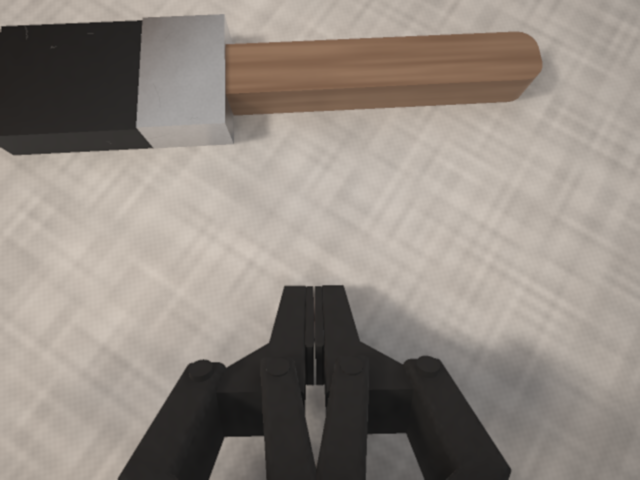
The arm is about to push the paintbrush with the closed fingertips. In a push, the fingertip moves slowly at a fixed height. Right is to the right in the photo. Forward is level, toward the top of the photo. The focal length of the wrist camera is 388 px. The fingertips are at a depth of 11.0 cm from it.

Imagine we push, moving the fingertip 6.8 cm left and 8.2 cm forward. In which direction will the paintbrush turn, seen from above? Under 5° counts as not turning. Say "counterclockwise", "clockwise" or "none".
clockwise
